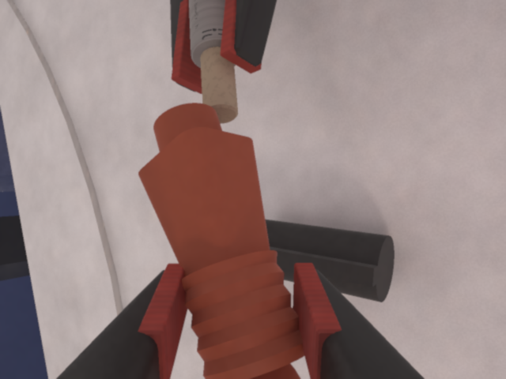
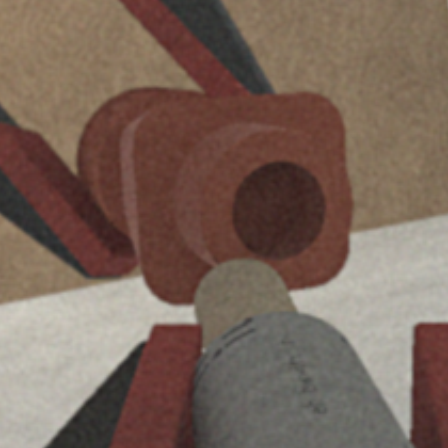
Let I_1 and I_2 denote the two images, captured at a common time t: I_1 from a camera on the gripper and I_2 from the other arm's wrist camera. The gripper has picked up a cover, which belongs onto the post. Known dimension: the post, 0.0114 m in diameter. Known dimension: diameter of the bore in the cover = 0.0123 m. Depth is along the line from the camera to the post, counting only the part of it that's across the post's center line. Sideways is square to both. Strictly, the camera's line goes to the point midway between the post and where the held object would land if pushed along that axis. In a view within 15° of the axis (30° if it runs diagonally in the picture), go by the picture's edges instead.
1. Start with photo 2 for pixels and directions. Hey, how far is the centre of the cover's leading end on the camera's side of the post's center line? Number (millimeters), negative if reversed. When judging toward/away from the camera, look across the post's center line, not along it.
6.9
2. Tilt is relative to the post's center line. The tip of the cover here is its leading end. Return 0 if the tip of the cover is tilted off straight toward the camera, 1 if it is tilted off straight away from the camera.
0
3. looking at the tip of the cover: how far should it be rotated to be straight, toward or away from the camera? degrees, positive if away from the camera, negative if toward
+5°
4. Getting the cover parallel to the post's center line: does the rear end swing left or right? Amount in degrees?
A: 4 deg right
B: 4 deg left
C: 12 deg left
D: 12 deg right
D
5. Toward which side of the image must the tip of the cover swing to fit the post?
Left
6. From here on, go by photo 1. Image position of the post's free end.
(220, 115)
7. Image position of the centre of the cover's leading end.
(185, 122)
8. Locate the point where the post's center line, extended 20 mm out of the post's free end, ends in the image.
(224, 172)
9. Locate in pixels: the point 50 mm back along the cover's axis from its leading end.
(231, 276)
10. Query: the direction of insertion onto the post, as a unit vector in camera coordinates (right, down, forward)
[-0.08, -0.94, 0.33]
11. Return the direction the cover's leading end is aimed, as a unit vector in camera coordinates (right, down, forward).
[-0.30, -0.90, 0.32]
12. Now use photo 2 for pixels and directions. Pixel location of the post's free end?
(240, 300)
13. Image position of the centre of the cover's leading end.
(279, 210)
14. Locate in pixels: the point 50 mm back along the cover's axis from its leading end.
(178, 171)
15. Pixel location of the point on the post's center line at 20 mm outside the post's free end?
(218, 245)
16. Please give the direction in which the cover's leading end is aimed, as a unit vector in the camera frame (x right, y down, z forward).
[0.36, 0.09, -0.93]
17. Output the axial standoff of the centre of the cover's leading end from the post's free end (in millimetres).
3.3 mm
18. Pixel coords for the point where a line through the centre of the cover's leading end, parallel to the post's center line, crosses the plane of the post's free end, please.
(284, 218)
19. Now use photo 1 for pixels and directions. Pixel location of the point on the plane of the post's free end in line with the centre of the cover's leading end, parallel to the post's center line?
(185, 112)
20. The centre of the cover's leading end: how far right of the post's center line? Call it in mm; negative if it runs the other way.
-11.3
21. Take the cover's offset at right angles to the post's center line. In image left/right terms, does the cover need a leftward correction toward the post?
No
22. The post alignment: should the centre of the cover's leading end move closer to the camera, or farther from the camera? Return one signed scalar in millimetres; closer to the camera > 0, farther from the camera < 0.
-2.4
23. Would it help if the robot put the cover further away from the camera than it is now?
Yes
